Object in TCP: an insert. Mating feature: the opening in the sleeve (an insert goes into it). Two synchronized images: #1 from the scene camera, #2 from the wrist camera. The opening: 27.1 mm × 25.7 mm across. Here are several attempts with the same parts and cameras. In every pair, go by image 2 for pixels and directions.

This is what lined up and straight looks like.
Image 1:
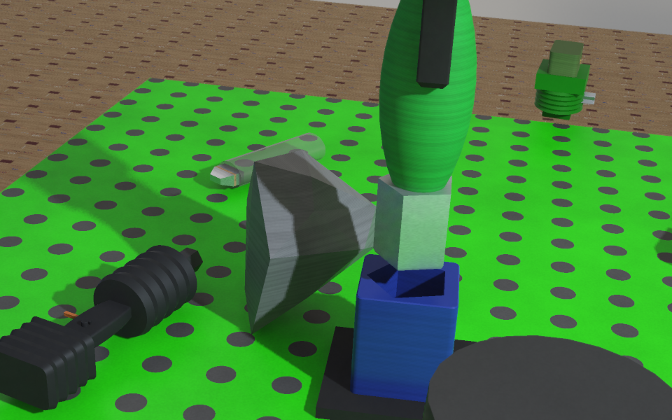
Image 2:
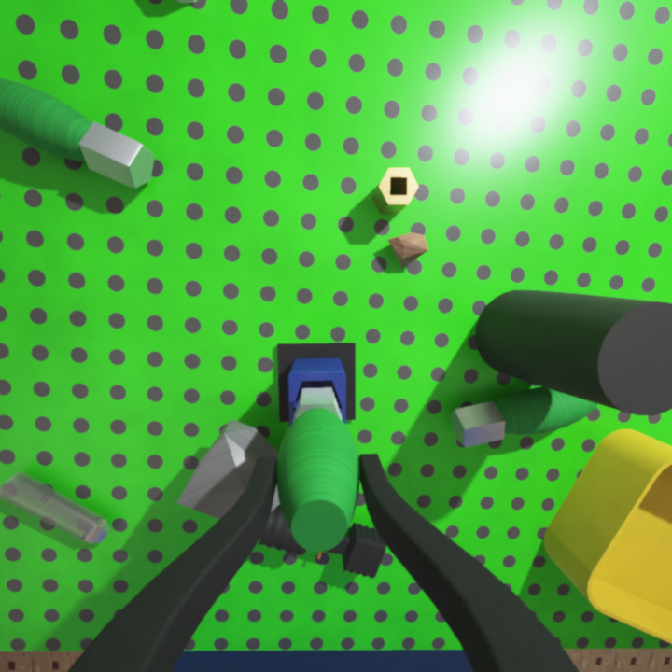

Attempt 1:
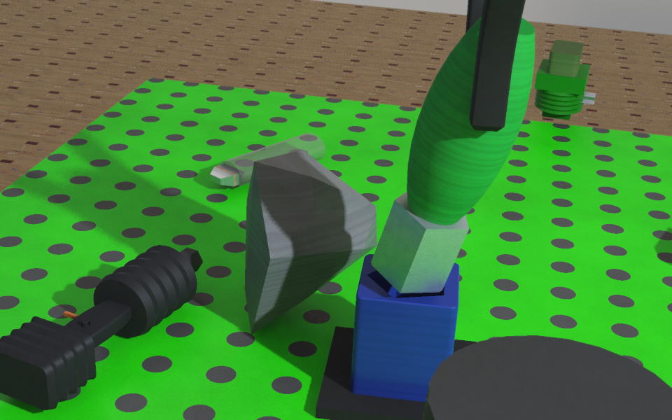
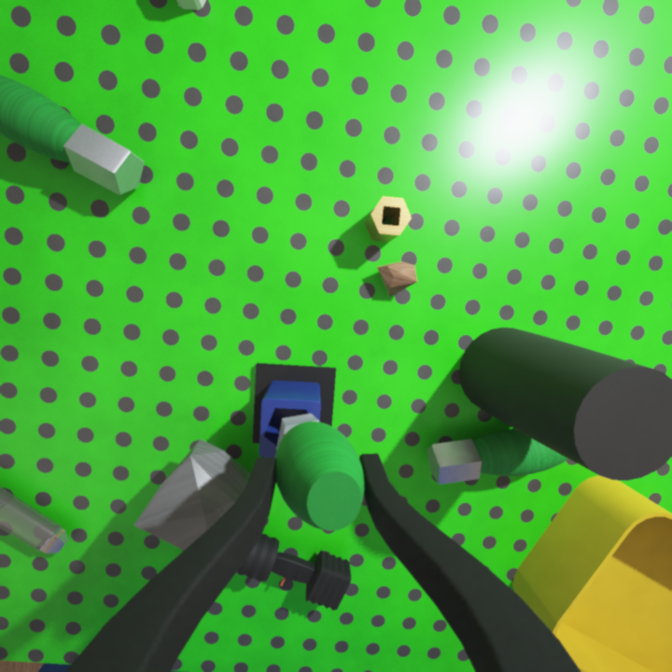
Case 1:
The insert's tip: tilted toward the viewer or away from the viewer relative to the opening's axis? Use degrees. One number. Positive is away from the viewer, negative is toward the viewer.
14.6

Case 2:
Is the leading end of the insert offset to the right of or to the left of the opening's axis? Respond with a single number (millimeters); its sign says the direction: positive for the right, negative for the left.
5.4

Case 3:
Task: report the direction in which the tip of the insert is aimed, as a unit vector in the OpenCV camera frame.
[-0.21, 0.10, 0.97]

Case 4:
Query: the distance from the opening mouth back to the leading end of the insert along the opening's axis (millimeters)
5.3

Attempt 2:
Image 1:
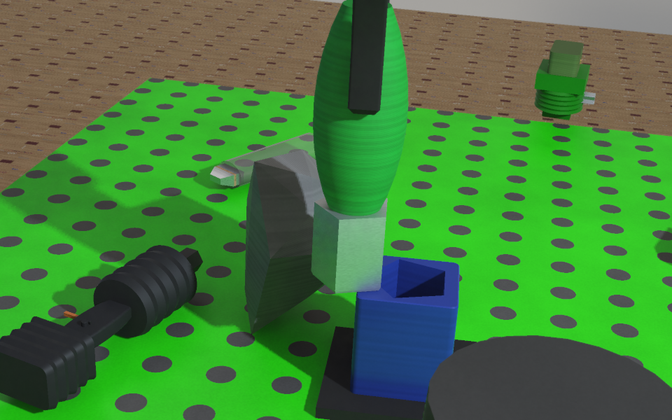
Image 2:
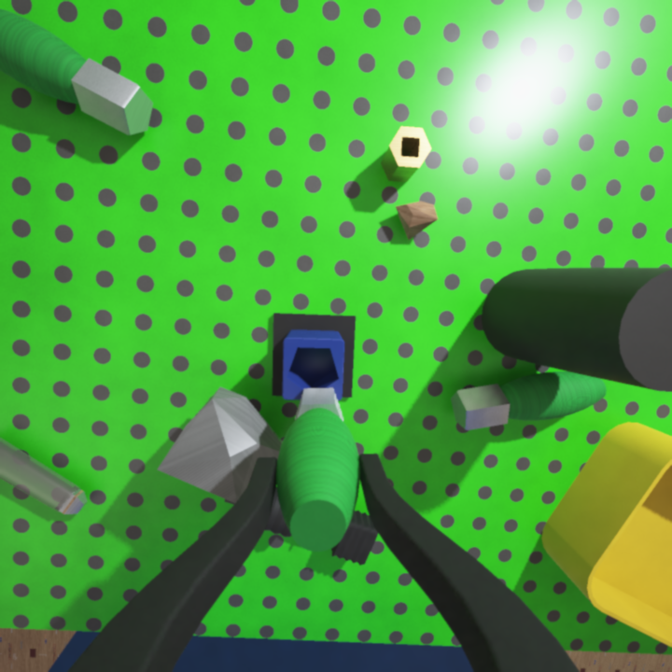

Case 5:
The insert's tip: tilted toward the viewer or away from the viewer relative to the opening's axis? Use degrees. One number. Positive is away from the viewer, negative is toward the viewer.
0.0

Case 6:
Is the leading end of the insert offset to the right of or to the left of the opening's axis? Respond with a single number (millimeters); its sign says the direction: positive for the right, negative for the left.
2.9

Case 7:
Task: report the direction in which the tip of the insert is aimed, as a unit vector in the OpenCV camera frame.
[-0.05, -0.13, 0.99]

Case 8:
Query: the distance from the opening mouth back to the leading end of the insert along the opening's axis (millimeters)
0.3

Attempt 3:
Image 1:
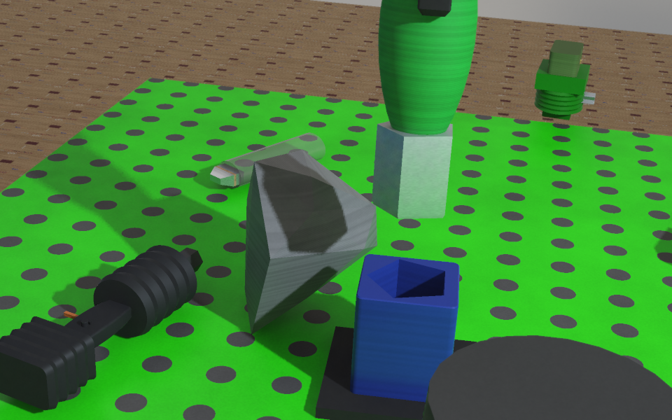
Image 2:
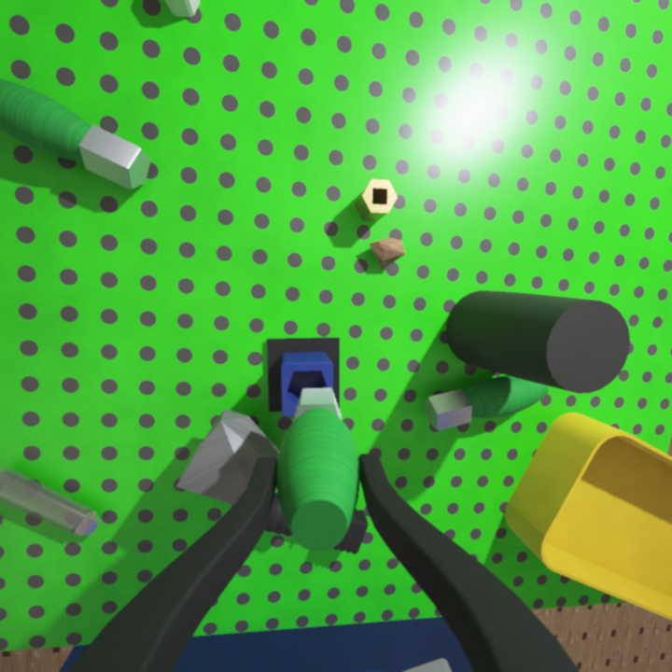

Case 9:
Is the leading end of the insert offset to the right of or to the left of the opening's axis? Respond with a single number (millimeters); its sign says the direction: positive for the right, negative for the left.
2.9

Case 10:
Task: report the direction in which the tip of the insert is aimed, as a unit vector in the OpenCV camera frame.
[-0.06, -0.13, 0.99]

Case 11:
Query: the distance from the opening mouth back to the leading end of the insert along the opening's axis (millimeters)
27.4

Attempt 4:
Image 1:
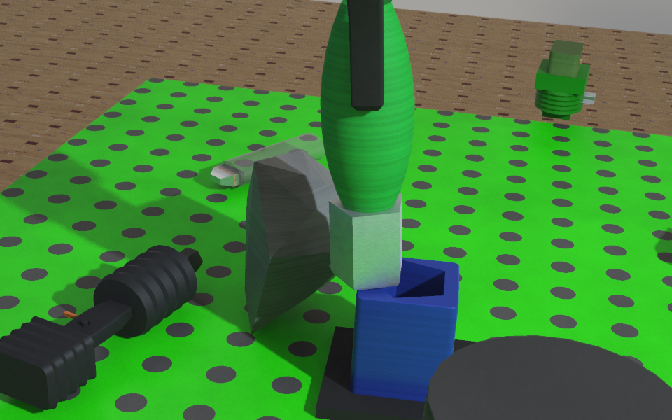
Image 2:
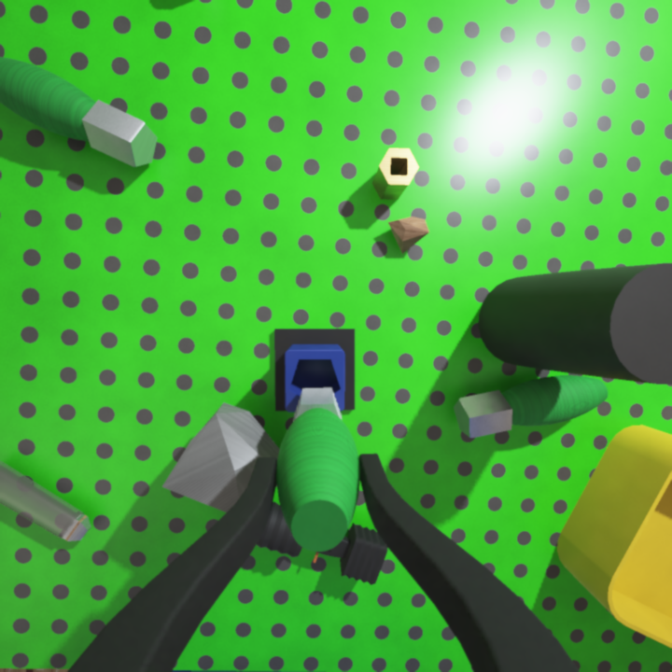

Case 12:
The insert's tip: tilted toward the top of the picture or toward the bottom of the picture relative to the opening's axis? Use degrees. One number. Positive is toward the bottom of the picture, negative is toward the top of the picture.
-4.2

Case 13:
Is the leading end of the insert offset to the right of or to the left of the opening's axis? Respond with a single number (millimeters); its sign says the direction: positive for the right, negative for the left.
1.3

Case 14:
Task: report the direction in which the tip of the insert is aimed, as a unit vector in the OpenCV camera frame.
[-0.06, -0.13, 0.99]

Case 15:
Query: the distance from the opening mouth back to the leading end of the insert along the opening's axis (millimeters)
1.0

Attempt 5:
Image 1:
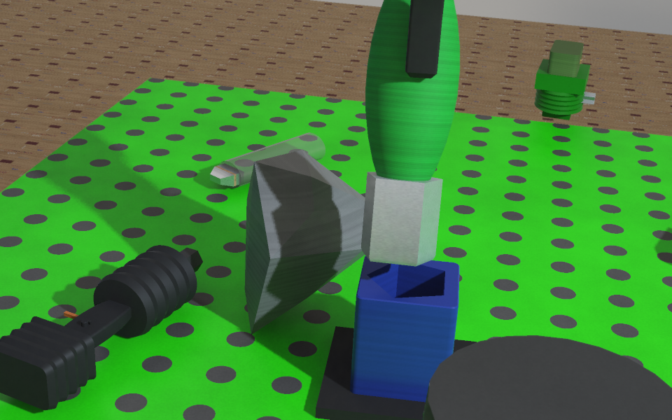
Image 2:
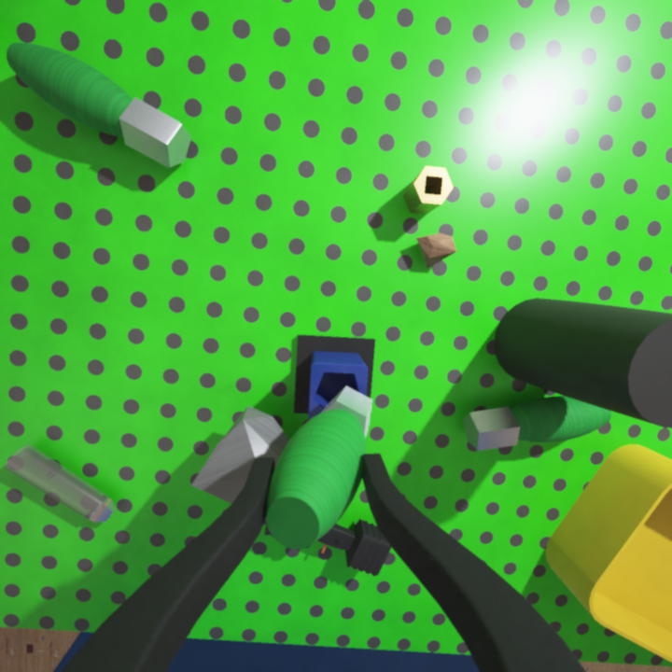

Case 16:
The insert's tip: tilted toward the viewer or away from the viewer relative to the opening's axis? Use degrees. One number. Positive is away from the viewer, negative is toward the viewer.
4.8

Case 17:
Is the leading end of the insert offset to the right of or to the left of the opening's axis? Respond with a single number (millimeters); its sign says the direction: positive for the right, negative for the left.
4.6

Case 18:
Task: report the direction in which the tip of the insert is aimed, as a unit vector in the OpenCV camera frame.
[0.21, -0.11, 0.97]

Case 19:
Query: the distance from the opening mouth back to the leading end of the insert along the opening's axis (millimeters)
10.8
